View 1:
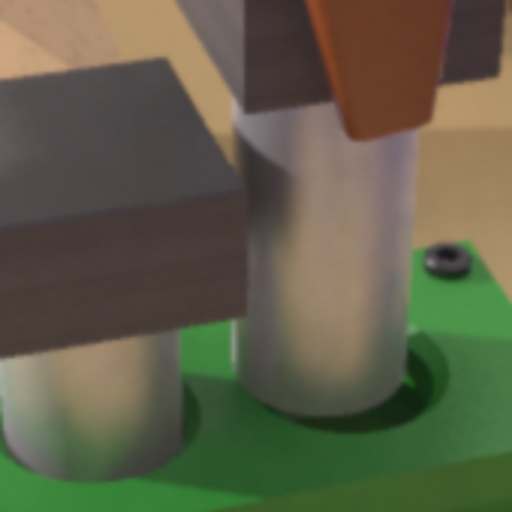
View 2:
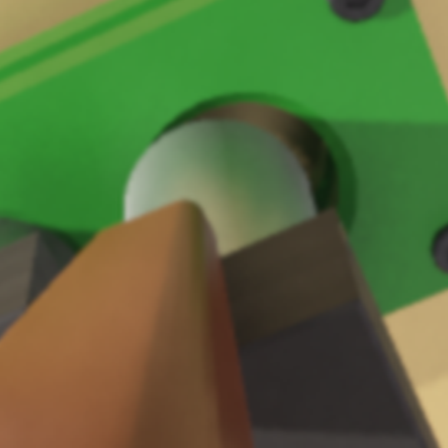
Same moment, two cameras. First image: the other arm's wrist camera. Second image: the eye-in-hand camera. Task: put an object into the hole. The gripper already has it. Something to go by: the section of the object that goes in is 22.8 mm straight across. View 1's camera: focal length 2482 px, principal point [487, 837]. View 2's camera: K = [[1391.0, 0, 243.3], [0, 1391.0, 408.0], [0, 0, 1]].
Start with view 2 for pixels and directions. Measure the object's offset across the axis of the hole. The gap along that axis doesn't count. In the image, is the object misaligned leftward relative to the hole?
Yes
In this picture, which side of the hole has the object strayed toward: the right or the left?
It has strayed toward the left.
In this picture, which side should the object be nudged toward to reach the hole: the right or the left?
It should be nudged toward the right.
